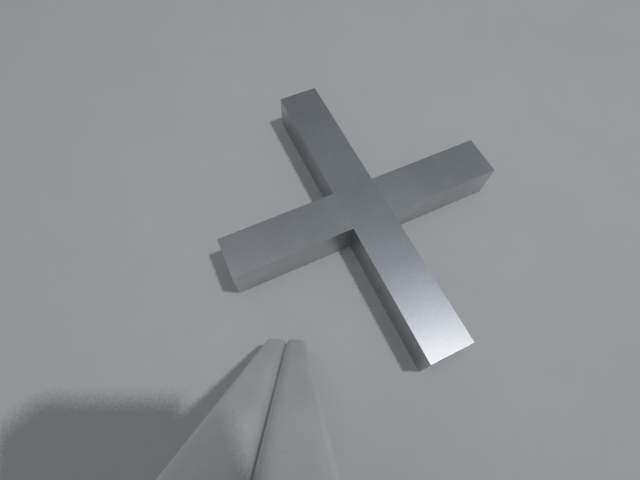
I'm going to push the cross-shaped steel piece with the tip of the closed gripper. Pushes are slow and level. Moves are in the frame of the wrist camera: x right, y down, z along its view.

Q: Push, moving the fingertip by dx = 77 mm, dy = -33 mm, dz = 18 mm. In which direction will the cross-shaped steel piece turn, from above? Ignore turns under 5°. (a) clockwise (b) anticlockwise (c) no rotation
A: b

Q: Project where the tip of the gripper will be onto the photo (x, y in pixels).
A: (492, 248)

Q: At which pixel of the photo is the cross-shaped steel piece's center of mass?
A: (360, 213)

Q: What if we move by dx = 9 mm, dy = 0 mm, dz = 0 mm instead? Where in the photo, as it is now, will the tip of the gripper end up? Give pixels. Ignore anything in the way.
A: (311, 347)
